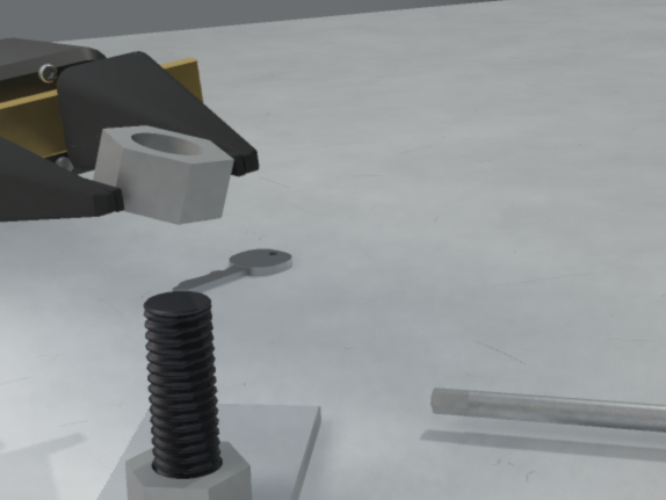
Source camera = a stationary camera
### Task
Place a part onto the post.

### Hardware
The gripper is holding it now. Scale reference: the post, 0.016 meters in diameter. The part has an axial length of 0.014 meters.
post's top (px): (177, 301)
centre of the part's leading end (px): (156, 203)
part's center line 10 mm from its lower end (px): (164, 159)
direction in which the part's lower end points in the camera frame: [-0.20, 0.96, 0.21]
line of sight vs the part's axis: 75 degrees
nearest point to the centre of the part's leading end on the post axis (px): (170, 197)
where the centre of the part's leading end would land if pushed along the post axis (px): (162, 307)

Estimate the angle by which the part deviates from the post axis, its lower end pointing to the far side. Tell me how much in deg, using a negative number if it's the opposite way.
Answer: 1

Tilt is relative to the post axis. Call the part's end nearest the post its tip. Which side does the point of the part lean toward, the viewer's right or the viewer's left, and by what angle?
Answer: The viewer's left, 15°

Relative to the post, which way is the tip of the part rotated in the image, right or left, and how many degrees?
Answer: Left, 15 degrees

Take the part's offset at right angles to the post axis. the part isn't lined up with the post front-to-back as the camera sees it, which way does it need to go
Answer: back, away from the camera

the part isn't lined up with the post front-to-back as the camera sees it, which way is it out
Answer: forward, toward the camera
